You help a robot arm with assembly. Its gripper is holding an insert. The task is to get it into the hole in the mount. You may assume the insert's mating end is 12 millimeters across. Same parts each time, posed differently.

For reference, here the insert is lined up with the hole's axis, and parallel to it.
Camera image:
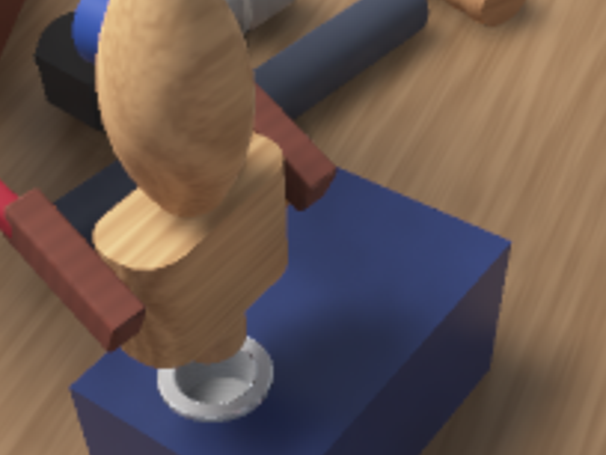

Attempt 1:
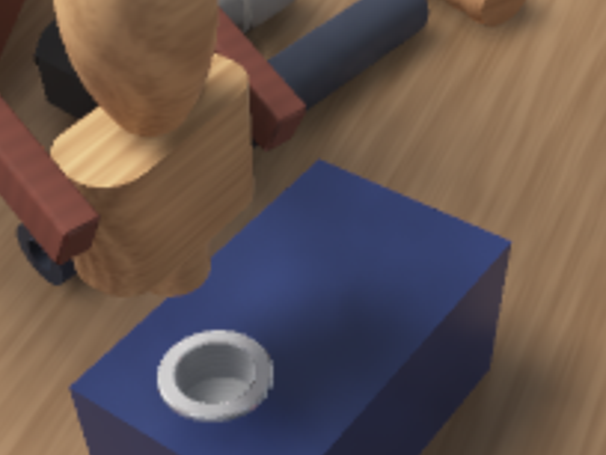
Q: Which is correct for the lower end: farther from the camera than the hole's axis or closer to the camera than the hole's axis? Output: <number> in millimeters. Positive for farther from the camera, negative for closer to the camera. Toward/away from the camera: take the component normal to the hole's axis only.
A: 5.8

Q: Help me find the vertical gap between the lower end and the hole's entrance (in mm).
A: 18.6

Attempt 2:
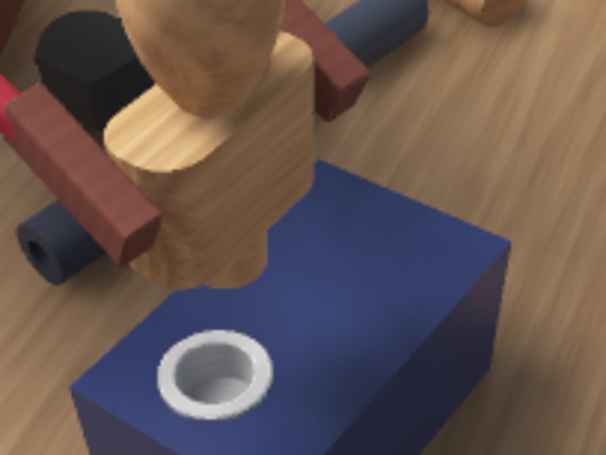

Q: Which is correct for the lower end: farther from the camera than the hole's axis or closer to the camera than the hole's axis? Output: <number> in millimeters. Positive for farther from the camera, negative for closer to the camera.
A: -1.0

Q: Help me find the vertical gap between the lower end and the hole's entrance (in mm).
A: 25.3

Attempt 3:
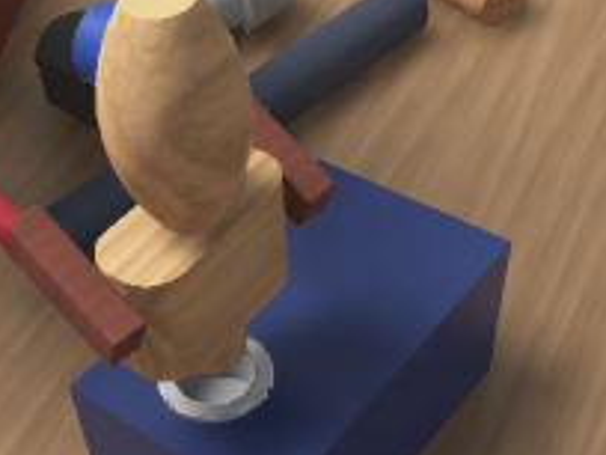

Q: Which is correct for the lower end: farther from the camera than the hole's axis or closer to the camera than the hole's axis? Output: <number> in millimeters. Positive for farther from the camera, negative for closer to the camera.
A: -0.2

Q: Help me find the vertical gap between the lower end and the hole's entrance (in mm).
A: 6.0

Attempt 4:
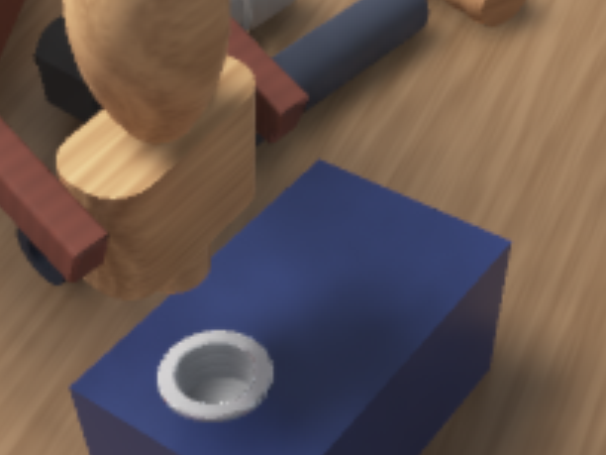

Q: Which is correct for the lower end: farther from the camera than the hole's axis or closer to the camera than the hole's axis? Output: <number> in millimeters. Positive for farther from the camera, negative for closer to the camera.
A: 6.2

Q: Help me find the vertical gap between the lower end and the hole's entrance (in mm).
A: 19.2

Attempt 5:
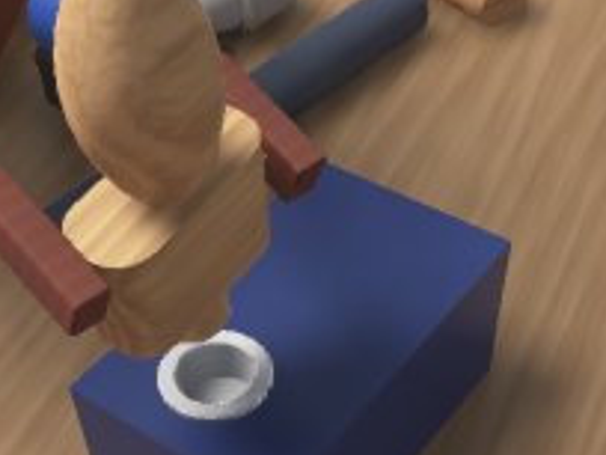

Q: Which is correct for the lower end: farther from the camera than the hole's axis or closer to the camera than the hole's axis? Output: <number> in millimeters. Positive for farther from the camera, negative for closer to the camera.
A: -0.4

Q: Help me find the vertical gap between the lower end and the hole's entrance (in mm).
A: 14.6

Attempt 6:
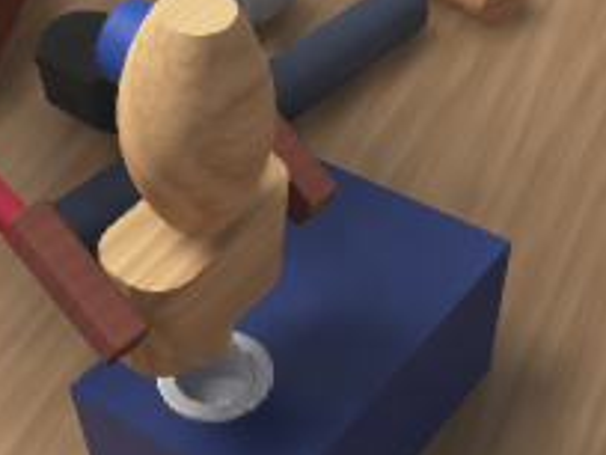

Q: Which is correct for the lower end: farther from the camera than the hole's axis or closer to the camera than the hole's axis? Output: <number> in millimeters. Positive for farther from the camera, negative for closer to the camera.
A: 1.2

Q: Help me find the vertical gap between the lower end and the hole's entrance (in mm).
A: 7.5

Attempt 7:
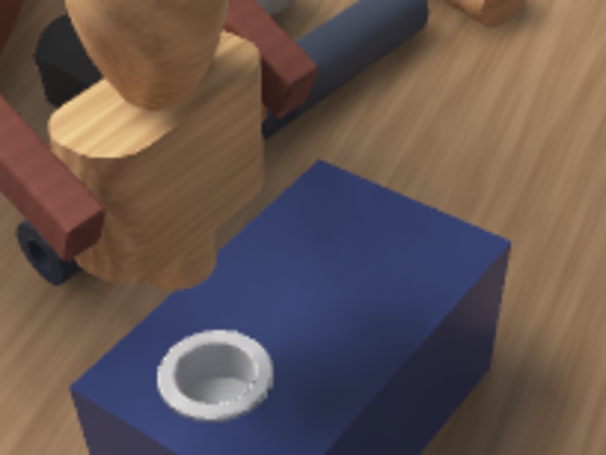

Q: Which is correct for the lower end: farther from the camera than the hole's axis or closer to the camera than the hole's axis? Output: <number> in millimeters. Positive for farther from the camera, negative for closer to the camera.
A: -0.5

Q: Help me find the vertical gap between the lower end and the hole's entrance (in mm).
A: 25.7
